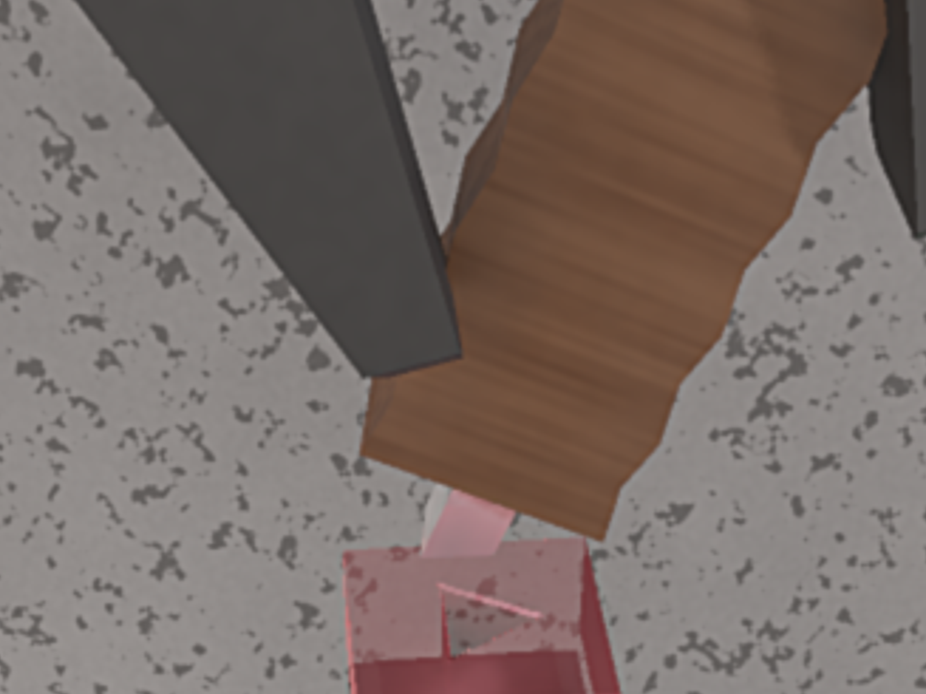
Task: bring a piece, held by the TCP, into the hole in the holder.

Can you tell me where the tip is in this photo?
(445, 540)
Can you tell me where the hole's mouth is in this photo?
(476, 619)
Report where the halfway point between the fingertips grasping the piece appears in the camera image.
(672, 254)
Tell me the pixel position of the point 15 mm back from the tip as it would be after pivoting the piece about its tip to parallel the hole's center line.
(447, 235)
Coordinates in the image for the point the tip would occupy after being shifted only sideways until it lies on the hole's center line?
(478, 555)
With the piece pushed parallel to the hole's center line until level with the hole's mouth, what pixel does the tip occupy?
(445, 603)
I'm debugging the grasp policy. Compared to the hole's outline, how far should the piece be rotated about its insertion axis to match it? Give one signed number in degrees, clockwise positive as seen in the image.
-10°
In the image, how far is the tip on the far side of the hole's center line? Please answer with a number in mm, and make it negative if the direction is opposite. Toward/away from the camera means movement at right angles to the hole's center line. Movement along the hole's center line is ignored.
+1.0
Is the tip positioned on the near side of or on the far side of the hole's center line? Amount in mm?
1.0 mm to the far side
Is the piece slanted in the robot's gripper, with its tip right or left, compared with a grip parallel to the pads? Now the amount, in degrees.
35° left
